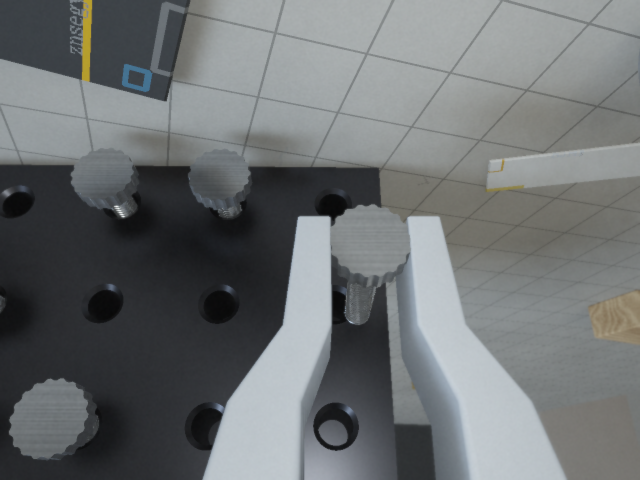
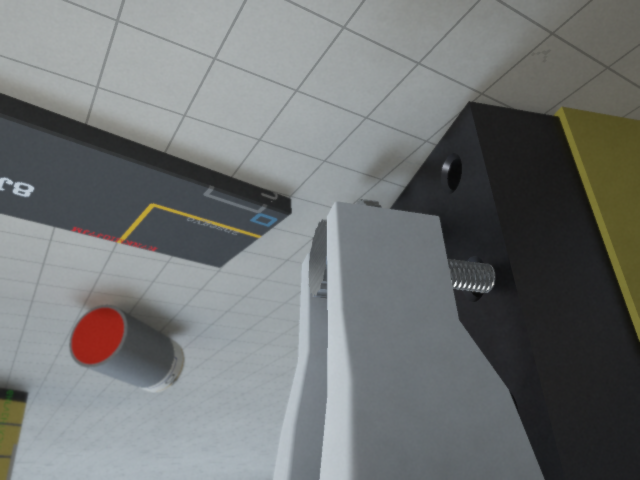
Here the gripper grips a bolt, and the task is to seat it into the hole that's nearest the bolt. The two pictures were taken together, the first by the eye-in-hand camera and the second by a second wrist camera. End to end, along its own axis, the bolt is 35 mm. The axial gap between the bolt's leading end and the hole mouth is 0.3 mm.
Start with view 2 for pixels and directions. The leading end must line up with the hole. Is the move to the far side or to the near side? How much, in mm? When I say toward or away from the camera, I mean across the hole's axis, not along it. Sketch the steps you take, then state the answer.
View 2: leading end at [488, 278], hole at [473, 278]
View 1: leading end at [357, 313], hole at [334, 304]
Let g be the gap along the axis, d the offset away from view 2's camera, and s the offset downward in view 2
s ≈ -0.3 mm
In view 2 it looks -2.7 mm out along the axis: 0.85 g + 0.53 d = -2.7
In view 1 it looks 5.5 mm across the axis (right is positive): -0.95 d - 0.32 s = 5.5
Solving: g = 0.4 mm, d = -5.7 mm
Answer: 5.7 mm to the far side
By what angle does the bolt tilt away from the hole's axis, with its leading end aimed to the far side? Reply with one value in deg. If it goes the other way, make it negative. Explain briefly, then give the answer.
If it were straight, the bolt would be seen about 57° from end-on
It's seen about 59° from end-on
Its tail end leans 59 - 57 = 2° to the far side, so its leading end points to the near side
Answer: -2
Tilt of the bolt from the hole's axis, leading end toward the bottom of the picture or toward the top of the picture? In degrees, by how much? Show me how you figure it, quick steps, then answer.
Leading end at [488, 278]
30 mm back along its center line: [344, 261]
If it were straight, that would be at [345, 268]
The difference has a component of 7.3 px toward the top of the picture
At about 5.4 px/mm, that's 7.3 / 5.4 = 1.4 mm
Its tail end leans asin(1.4 / 30) = 3° that way, so its leading end points toward the bottom of the picture
Answer: 3° down
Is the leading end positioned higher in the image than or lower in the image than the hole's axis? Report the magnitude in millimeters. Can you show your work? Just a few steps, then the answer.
Leading end at [488, 278], hole at [473, 278]
Gap along the axis ≈ 0.3 mm
Pushed straight in, it lands at [489, 278]
Its miss has a component of 1.4 px toward the top of the picture
Scale that way ≈ 4.89 px/mm
Offset = 1.4 / 4.89 = 0.3 mm
Answer: 0.3 mm higher
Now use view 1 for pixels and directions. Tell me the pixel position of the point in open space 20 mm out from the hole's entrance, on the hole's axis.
[338, 271]
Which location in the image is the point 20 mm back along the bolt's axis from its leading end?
[363, 276]
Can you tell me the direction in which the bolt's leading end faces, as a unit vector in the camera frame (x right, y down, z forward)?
[0.00, 0.49, 0.87]
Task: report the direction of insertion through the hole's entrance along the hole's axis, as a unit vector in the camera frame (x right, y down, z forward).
[-0.01, 0.44, 0.90]
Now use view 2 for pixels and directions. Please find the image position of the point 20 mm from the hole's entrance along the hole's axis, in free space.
[385, 272]
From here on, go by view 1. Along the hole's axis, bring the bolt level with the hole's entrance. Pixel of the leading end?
[357, 313]
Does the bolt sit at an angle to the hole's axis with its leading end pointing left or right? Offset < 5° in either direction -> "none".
none
